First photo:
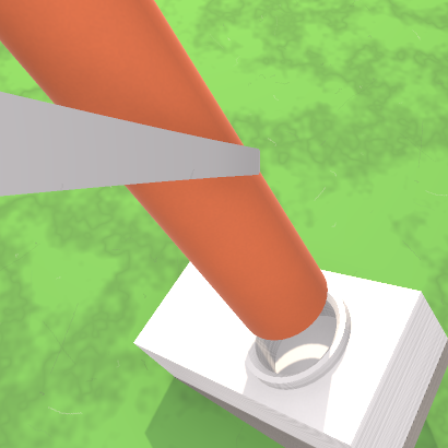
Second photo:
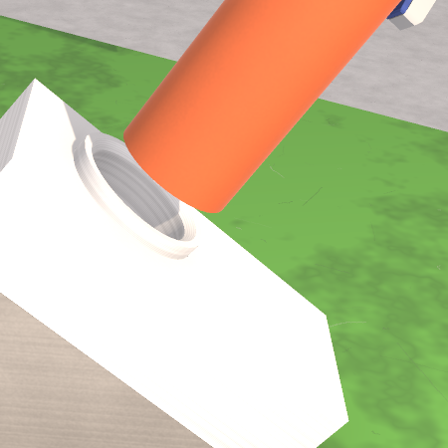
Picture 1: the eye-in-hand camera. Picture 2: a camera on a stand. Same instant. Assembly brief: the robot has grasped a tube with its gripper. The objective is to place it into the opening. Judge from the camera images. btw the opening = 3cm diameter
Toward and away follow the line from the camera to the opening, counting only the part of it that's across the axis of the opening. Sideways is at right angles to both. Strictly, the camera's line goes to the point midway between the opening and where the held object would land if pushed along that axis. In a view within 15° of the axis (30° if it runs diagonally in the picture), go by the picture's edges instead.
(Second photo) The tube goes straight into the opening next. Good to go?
No. Tilt the tube's back end 5° right, pivoting on its tip. Move the tube 1.8 mm left and 4.7 mm to the far side. Then slide it straight in.
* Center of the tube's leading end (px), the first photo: [283, 298]
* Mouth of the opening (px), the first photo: [291, 328]
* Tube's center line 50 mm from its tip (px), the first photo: [209, 197]
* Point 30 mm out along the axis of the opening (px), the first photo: [246, 275]
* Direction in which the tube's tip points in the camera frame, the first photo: [0.42, 0.65, 0.63]
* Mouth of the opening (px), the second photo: [144, 189]
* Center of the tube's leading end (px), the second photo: [174, 169]
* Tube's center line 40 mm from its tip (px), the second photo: [283, 34]
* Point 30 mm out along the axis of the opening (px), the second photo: [229, 100]
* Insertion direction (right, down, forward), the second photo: [-0.65, 0.62, 0.44]
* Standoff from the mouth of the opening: 10.3 mm
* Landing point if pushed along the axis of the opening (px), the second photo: [145, 199]
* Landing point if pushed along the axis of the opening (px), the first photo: [298, 315]
